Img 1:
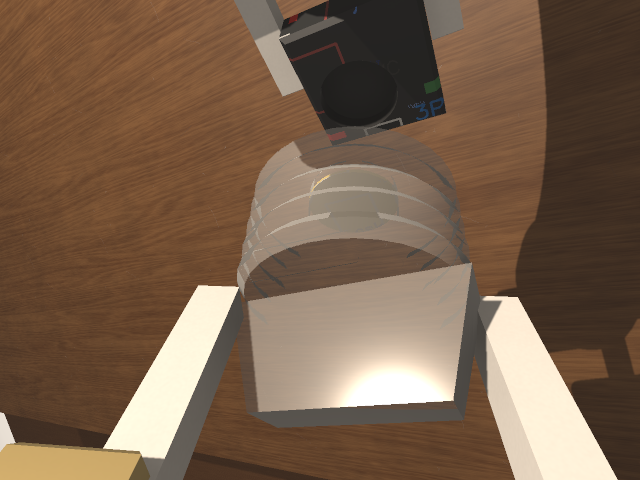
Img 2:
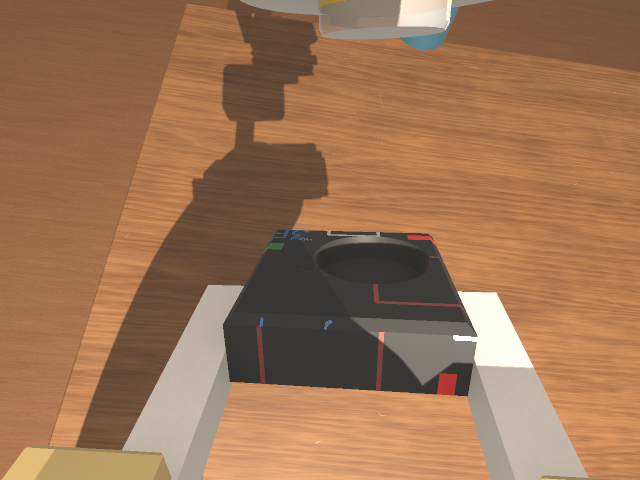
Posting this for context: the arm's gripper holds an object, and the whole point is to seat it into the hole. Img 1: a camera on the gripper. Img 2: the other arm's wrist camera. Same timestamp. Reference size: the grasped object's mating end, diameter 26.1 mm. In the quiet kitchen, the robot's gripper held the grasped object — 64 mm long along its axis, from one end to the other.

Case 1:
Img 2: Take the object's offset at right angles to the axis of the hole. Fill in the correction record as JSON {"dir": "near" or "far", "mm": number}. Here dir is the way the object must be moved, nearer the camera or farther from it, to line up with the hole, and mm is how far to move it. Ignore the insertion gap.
{"dir": "far", "mm": 2.3}

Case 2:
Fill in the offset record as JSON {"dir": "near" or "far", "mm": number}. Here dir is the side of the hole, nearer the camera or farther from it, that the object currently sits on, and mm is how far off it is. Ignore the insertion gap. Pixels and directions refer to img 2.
{"dir": "near", "mm": 2.3}

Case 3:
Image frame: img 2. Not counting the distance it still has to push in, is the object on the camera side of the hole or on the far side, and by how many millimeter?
On the camera side, 2.3 mm.
